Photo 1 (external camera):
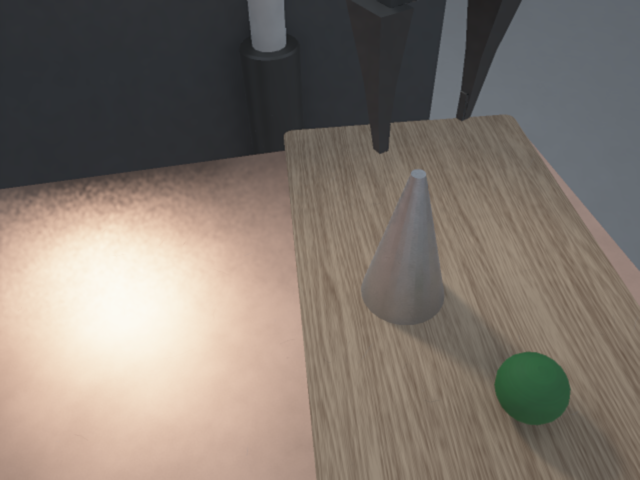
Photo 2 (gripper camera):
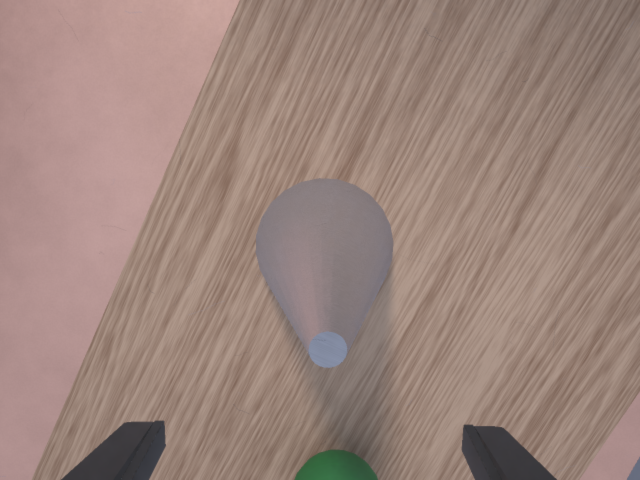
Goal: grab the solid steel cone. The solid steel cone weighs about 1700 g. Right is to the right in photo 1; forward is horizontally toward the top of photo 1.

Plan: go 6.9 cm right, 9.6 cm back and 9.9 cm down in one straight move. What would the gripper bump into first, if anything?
Nothing
